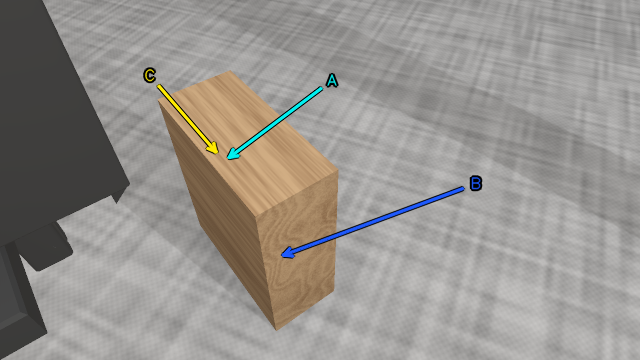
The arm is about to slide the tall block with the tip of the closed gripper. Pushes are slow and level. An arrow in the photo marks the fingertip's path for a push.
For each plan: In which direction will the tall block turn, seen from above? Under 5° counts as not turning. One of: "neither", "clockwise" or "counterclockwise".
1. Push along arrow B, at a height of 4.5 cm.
clockwise
